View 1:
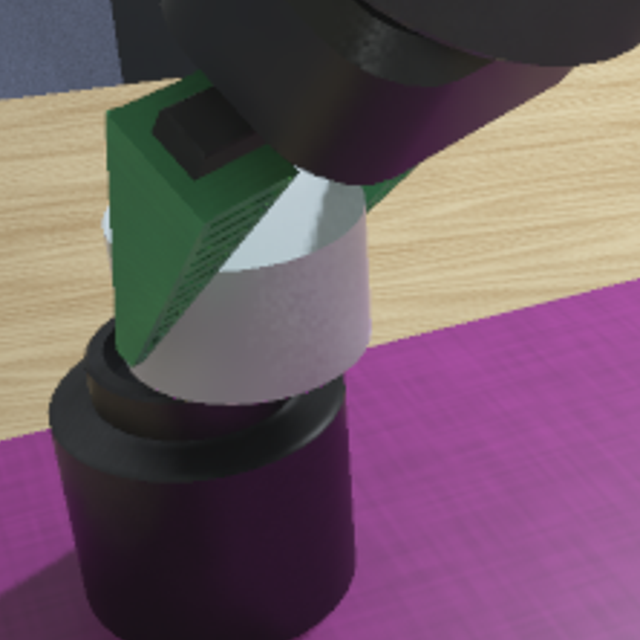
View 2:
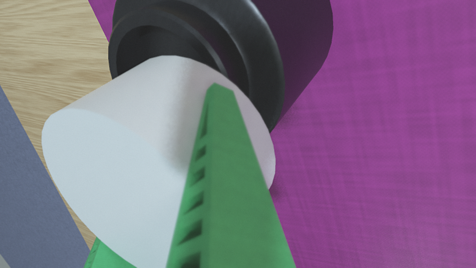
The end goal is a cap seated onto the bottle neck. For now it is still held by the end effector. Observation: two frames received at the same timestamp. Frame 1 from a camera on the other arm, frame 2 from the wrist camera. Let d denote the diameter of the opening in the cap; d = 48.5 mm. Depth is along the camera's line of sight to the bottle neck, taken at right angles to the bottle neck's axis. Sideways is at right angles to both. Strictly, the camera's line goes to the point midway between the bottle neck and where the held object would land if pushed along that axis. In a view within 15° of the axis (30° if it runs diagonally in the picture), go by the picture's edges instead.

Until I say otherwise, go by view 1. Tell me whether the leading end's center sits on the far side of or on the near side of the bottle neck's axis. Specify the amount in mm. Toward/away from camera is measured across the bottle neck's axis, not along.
12.1 mm to the near side
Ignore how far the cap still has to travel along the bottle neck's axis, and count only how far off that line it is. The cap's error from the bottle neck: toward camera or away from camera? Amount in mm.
Toward camera, 12.1 mm.
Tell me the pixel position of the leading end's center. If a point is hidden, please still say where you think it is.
(247, 336)
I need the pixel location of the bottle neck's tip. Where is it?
(189, 341)
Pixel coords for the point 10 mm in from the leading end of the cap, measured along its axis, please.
(243, 294)
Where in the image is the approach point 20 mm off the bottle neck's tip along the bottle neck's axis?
(178, 259)
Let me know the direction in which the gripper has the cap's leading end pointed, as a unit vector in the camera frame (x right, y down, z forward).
[0.08, 0.80, 0.59]
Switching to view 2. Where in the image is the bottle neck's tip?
(165, 88)
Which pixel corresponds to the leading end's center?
(194, 140)
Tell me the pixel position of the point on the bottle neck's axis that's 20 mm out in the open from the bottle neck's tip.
(118, 121)
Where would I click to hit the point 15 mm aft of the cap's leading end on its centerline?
(162, 170)
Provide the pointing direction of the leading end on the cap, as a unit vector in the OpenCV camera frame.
[0.47, -0.52, 0.71]
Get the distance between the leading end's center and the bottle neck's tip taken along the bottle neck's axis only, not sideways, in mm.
6.4
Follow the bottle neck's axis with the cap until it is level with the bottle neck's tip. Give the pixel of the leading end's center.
(205, 128)
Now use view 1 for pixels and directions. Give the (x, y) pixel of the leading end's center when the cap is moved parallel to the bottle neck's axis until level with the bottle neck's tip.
(250, 362)
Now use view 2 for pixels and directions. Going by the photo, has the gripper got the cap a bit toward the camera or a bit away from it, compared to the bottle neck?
A bit toward the camera, 2.4 mm.
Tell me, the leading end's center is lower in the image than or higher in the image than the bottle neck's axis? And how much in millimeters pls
17.2 mm lower
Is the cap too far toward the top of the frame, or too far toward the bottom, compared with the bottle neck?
Too far toward the bottom
